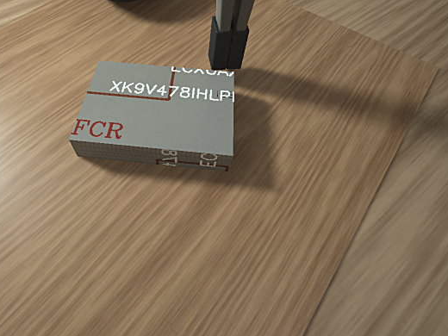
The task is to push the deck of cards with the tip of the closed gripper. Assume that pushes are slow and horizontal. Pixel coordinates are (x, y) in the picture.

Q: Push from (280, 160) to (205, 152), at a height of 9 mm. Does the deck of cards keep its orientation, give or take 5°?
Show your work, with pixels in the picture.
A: In the picture, it goes mostly left.
The center of mass is at (159, 112).
The push's line passes below the center of mass.
Pushing left, below the center of mass, turns it clockwise.
Answer: No.
